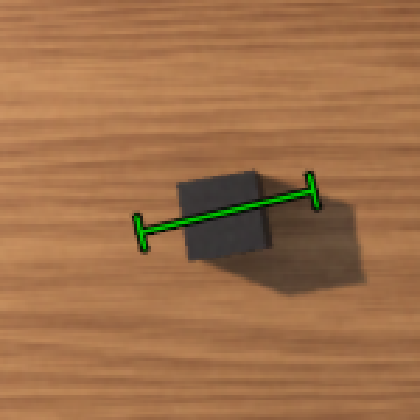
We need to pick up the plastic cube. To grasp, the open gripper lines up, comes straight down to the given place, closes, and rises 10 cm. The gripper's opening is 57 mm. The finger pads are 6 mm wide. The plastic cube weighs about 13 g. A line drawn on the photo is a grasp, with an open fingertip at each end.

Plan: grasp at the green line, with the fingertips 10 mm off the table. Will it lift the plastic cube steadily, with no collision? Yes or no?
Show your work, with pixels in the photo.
Open fingertips: (140, 232) and (313, 190)
Way in: clear.
The fingers overlap it by 14 mm from their tips.
Width at the pads: 24 mm
Once gripped, the pads press on it head-on.
Weight: about 13 g
Center of mass: (226, 216), 2 mm horizontally from the middle of where it's gripped
The pads can hold that.
Answer: Yes
